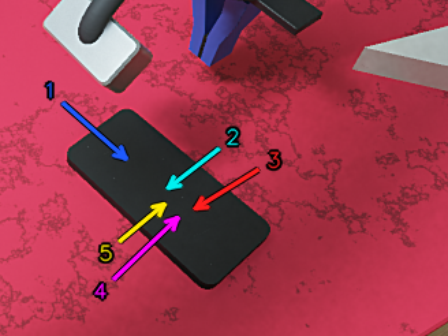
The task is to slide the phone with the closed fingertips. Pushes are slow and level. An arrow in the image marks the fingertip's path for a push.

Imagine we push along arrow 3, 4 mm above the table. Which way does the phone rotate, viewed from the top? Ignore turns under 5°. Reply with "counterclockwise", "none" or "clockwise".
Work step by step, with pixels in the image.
The push goes from (257, 170) to (195, 208).
In the image, it goes mostly left.
The center of mass is at (164, 192).
The push's line passes below the center of mass.
Pushing left, below the center of mass, turns it clockwise.
Answer: clockwise
